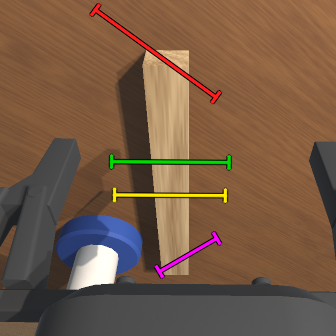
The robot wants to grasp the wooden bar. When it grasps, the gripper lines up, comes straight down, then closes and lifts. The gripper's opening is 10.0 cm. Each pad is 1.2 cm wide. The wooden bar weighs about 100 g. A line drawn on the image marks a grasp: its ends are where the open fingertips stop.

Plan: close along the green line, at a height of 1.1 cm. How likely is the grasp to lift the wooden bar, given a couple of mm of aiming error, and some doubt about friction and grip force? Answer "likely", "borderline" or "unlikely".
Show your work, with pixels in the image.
Open fingertips: (111, 161) and (229, 162)
Way in: clear.
The fingers overlap it by 1.0 cm from their tips.
Width at the pads: 2.9 cm
Once gripped, the pads press on it head-on.
Weight: about 100 g
Center of mass: (172, 189), 3.6 cm horizontally from the middle of where it's gripped
The pads can hold that.
Answer: likely
